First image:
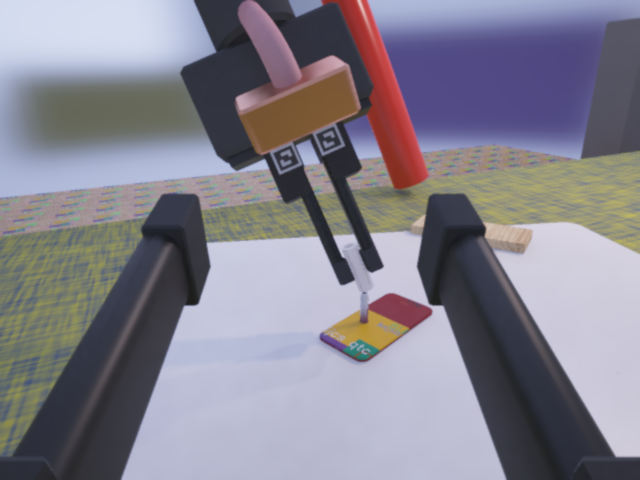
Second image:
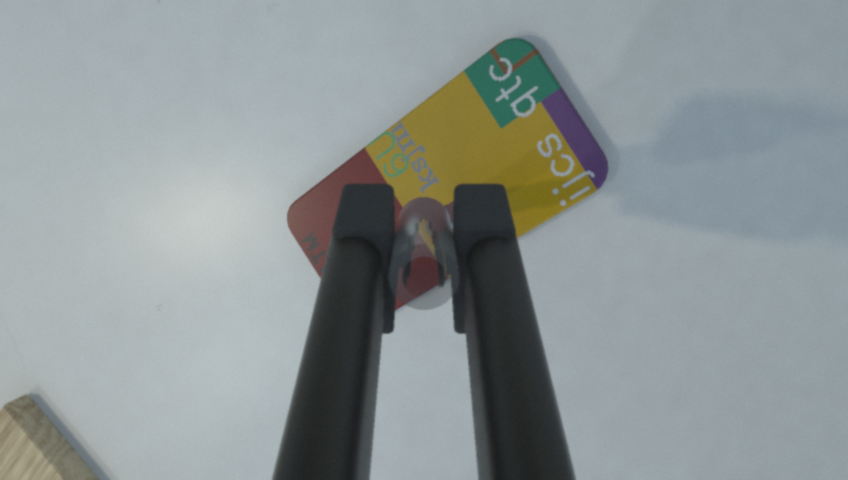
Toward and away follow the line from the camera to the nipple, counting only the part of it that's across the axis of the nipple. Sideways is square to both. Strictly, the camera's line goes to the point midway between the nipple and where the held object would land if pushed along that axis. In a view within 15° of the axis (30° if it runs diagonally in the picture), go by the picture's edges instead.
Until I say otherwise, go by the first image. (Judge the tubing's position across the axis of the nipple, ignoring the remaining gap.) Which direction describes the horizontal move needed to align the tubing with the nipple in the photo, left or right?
Left

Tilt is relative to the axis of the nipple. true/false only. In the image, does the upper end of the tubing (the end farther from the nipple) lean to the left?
true

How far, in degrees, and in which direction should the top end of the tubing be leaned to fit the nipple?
20° to the right

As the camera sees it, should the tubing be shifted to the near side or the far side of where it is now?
the far side

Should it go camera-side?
No.

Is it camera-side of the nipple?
Yes.
